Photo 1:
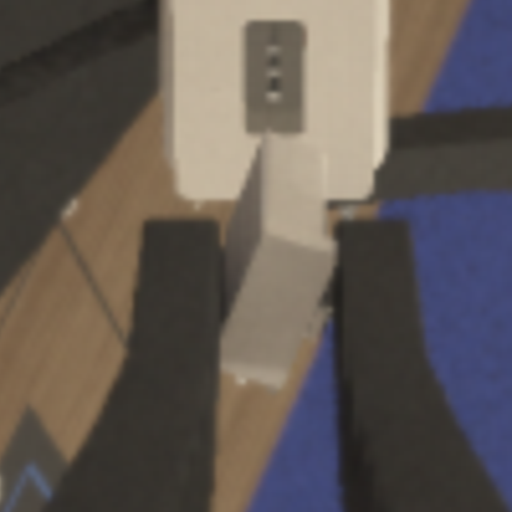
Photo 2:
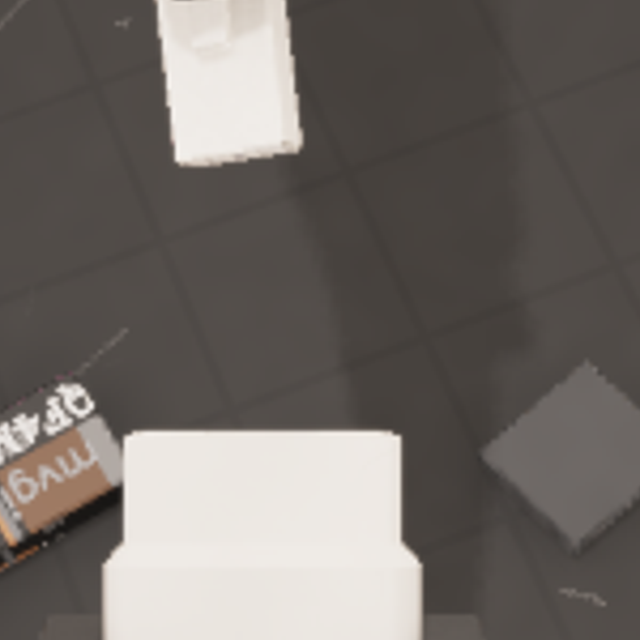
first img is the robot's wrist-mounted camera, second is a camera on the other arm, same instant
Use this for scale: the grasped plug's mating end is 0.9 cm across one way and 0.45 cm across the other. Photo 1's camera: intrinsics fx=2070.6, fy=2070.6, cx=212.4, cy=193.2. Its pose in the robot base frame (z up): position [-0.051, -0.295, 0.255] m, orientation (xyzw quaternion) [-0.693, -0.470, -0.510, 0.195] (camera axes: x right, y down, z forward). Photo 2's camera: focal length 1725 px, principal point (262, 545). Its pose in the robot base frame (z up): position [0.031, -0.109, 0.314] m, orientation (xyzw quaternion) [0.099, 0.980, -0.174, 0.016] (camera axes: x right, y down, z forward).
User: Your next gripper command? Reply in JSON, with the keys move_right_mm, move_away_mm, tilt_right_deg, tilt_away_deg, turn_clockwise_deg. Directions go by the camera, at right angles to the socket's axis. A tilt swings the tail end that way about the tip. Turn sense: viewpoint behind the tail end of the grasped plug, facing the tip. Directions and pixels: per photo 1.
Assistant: {"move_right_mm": 0.0, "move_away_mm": -1.8, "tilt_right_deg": 0, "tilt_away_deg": -7, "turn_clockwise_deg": -20}
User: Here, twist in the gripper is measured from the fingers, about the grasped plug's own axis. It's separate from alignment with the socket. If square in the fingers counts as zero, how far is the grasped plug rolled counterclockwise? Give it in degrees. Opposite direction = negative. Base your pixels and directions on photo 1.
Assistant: -20
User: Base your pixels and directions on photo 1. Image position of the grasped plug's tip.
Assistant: (273, 191)
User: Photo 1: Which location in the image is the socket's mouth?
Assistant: (274, 78)
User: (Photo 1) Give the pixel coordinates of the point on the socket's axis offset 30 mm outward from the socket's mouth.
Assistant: (273, 210)
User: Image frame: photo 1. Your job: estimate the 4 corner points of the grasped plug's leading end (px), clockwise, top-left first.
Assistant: (265, 128), (325, 147), (281, 253), (223, 234)
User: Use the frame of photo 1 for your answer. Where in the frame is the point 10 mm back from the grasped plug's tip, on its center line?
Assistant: (273, 259)
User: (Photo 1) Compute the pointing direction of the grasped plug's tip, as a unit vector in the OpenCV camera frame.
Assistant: [0.03, -0.45, 0.89]
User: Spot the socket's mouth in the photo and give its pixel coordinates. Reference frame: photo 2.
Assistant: (262, 434)
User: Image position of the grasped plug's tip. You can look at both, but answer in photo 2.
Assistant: (239, 156)
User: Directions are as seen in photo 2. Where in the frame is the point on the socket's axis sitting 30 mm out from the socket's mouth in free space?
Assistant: (262, 43)
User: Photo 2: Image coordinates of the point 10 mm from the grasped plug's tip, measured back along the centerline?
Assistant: (223, 25)
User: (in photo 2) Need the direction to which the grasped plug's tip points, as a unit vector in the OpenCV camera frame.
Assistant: [0.12, 0.99, 0.09]
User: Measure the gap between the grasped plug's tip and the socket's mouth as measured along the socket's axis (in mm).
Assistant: 21
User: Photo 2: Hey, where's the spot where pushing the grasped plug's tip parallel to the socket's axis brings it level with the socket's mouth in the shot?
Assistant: (239, 434)
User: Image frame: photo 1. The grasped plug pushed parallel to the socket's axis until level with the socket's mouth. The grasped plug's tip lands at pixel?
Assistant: (273, 100)
